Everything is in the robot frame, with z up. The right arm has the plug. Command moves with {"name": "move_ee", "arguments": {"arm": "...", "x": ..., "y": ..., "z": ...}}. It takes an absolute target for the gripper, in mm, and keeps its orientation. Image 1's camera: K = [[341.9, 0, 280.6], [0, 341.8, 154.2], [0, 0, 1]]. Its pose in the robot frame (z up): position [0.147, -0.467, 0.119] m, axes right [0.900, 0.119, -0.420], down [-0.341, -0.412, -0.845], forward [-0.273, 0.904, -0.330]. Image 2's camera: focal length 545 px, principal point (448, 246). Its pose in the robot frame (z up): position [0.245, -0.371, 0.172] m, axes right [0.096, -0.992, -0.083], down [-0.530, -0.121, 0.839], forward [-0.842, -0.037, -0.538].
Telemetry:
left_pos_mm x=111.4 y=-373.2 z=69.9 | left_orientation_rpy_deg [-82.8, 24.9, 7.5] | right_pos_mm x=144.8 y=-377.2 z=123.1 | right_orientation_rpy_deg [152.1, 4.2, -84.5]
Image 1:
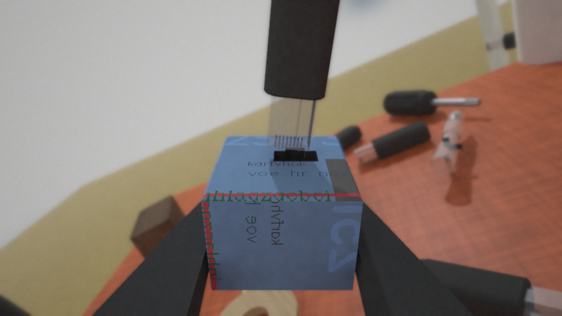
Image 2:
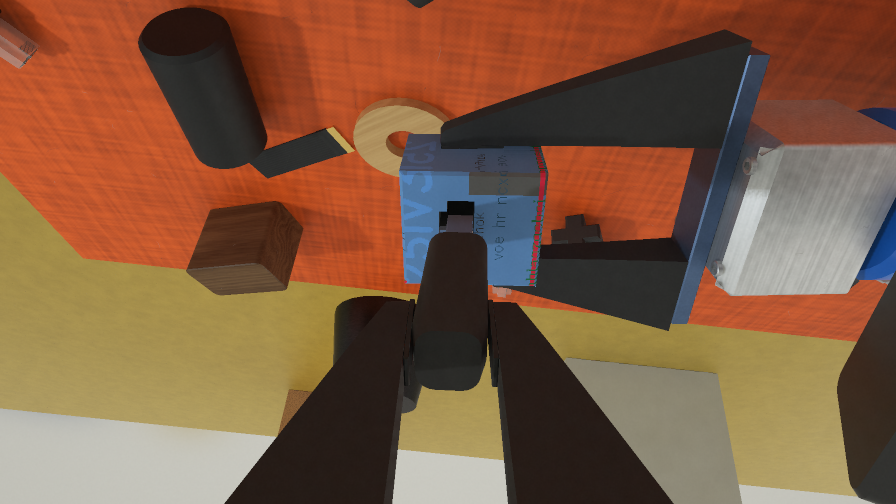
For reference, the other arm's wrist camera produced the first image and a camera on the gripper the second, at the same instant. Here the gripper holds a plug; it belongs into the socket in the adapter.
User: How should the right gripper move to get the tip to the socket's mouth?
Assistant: {"name": "move_ee", "arguments": {"arm": "right", "x": 145.5, "y": -376.9, "z": 119.2}}

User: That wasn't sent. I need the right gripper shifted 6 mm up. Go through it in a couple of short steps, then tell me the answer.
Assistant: Now at x=144.8 y=-377.2 z=123.1
Move by x=0.0 y=0.0 z=6.0
x: 144.8 + 0.0 = 144.8
y: -377.2 + 0.0 = -377.2
z: 123.1 + 6.0 = 129.1
=> {"name": "move_ee", "arguments": {"arm": "right", "x": 144.8, "y": -377.2, "z": 129.1}}
